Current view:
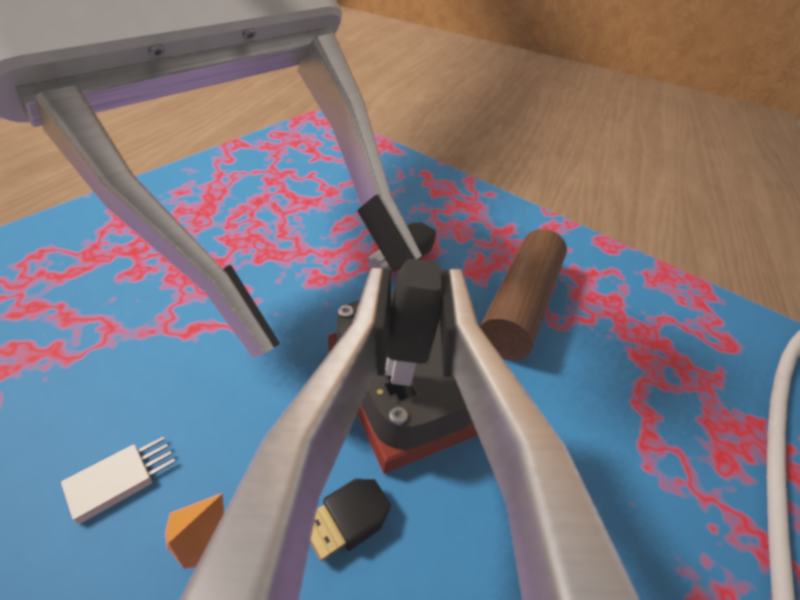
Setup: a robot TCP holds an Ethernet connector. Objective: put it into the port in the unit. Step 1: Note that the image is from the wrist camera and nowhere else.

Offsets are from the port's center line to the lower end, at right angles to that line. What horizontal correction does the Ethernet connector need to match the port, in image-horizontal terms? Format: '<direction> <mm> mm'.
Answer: right 0.8 mm
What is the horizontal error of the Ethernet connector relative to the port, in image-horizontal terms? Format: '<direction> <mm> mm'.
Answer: left 0.8 mm
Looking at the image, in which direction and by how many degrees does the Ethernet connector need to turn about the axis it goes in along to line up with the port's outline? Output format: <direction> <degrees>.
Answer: counterclockwise 28
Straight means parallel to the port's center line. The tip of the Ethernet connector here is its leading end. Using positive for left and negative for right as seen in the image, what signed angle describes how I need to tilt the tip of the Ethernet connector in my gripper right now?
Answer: -2°
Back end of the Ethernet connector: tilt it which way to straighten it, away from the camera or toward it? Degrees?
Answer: Toward the camera, 2°
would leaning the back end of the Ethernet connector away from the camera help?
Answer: no
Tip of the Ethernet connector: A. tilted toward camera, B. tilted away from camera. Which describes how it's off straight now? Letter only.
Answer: A
